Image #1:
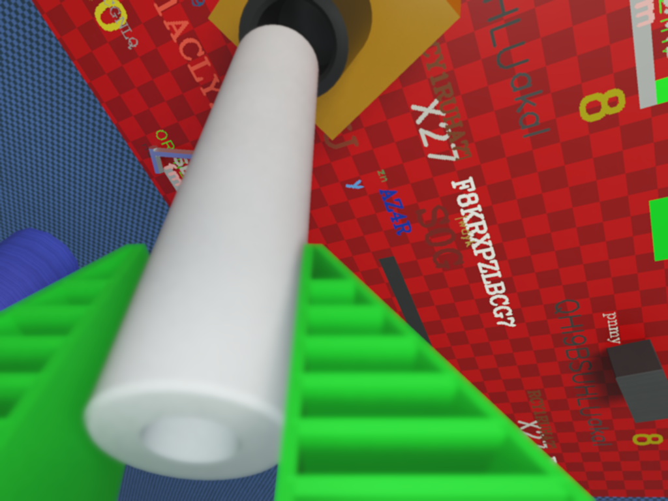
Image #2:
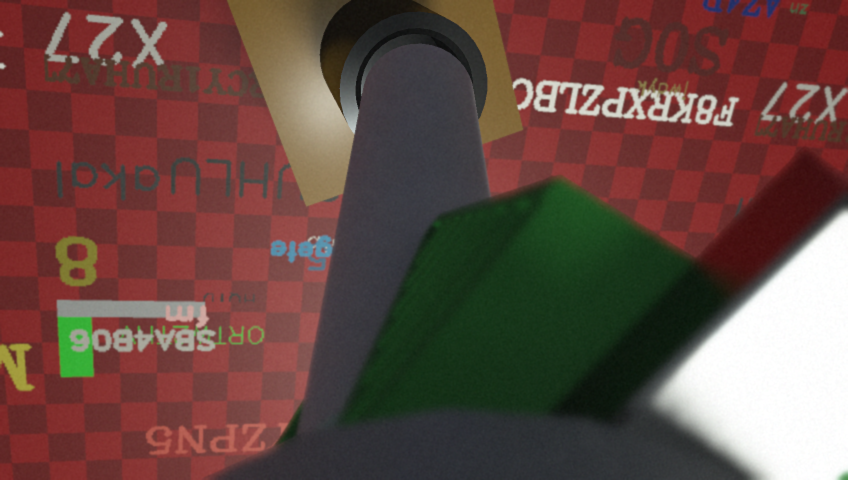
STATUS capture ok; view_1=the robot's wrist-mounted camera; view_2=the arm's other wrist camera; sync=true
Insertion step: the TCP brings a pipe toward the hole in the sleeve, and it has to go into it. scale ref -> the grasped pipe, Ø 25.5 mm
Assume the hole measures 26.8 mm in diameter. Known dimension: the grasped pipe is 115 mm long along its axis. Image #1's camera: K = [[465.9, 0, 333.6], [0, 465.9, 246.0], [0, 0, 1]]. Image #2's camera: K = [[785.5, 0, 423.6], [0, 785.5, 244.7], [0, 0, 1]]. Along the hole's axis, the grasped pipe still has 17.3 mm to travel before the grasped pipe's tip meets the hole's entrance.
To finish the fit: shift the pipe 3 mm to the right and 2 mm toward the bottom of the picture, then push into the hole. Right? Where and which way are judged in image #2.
Not yet. Swing the pipe's rear end 13° to the right and 7° toward the top of the picture, pivoting on its tip. Then make that move, and push it straight in.
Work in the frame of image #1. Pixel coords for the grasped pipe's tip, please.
(276, 69)
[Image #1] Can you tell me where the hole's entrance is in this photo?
(292, 44)
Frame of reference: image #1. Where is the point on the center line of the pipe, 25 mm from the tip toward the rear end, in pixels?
(267, 106)
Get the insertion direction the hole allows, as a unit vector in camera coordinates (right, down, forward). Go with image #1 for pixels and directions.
[0.22, -0.57, 0.79]
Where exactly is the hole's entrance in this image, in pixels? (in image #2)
(415, 89)
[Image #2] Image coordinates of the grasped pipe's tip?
(418, 98)
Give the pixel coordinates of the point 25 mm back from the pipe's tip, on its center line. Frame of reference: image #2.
(417, 142)
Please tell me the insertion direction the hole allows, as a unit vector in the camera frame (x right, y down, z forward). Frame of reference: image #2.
[-0.22, -0.39, 0.89]
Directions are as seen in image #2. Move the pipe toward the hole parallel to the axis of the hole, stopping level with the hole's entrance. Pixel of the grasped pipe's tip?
(403, 83)
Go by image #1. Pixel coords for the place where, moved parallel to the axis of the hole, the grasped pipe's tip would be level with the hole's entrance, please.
(293, 55)
